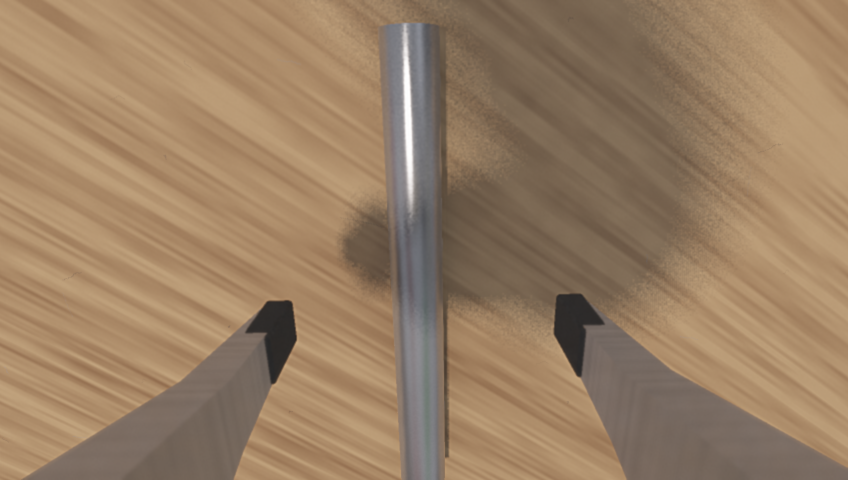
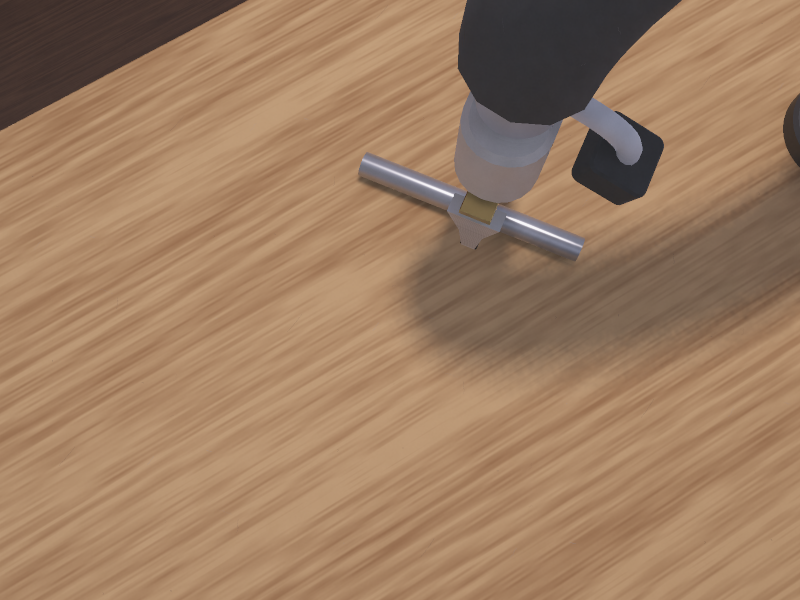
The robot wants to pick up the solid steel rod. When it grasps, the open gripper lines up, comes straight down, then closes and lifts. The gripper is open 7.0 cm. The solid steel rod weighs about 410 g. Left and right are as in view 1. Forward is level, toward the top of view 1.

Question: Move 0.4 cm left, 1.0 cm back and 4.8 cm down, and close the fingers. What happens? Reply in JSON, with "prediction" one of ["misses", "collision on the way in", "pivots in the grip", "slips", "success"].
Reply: {"prediction": "success"}

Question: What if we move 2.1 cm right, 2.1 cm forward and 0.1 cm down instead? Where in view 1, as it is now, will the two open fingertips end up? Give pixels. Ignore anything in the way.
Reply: [371, 246] and [642, 240]

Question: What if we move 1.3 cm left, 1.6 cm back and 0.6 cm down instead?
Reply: [262, 361] and [501, 356]

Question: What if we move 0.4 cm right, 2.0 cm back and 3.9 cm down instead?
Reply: [340, 317] and [531, 313]

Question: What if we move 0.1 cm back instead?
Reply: [297, 323] and [555, 317]
